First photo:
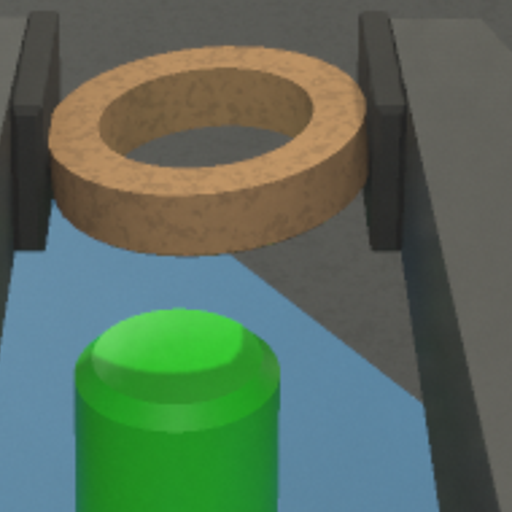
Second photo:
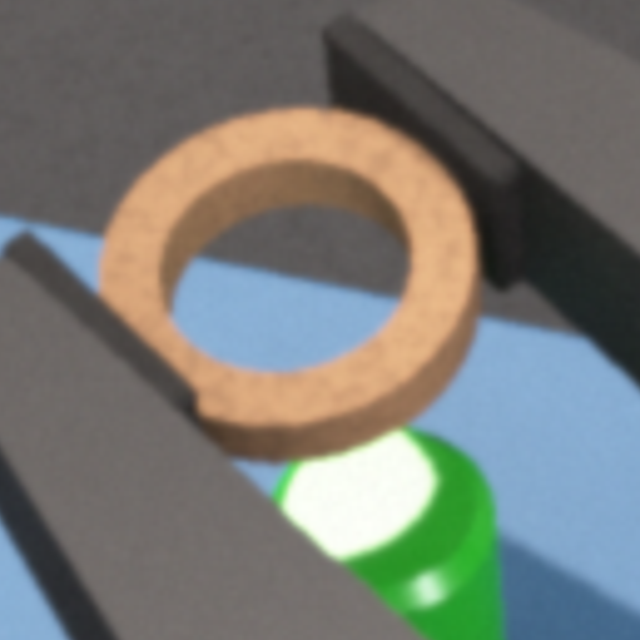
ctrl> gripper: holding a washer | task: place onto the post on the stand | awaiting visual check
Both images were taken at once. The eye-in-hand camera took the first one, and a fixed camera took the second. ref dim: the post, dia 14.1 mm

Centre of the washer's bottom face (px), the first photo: [211, 175]
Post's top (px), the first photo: [177, 355]
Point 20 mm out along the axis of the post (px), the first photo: [177, 87]
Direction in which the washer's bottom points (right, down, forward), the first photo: [0.08, 0.95, 0.29]
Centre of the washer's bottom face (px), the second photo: [296, 308]
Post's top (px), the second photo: [380, 507]
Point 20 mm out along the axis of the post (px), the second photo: [359, 307]
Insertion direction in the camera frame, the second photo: [0.03, 0.54, 0.84]
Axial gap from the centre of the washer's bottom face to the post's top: 8.3 mm
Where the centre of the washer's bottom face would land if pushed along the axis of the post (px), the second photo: [306, 390]
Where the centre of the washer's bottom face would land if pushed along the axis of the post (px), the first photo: [211, 278]

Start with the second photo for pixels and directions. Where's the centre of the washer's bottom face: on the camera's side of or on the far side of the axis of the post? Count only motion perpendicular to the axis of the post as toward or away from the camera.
Far side

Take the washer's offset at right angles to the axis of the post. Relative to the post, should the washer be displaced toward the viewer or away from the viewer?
Toward the viewer

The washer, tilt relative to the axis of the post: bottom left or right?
Right

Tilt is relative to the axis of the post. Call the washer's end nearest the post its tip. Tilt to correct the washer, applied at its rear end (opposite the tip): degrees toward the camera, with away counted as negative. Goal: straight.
-3°
